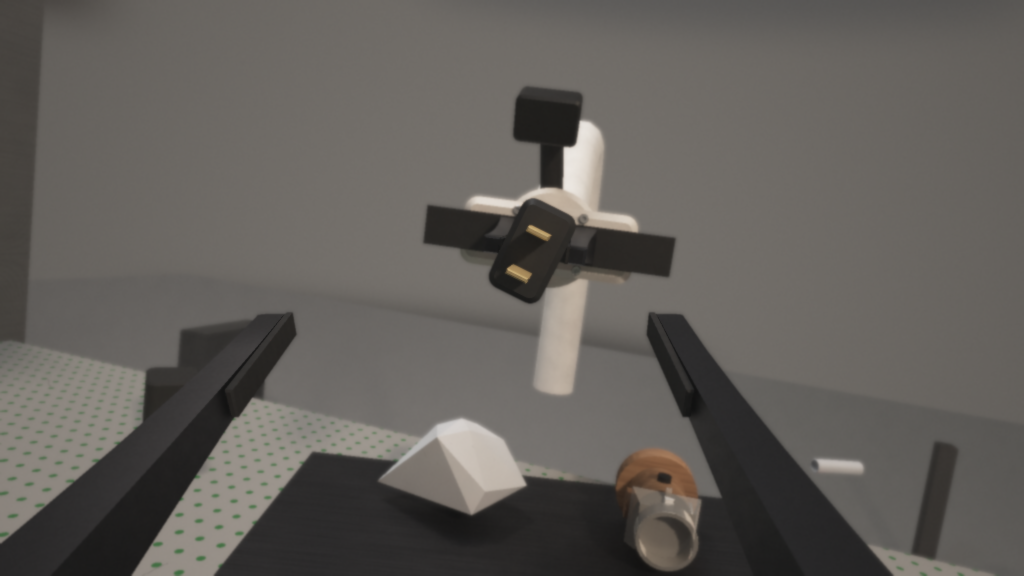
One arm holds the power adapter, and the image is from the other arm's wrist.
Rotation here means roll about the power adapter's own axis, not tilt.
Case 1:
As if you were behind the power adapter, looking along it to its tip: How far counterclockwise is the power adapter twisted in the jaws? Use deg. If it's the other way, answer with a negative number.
+18.6
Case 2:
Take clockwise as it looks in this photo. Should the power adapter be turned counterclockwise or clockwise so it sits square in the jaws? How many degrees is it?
counterclockwise, 18.6°
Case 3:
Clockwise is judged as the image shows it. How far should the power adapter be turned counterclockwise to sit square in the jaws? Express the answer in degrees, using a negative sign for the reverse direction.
+18.6
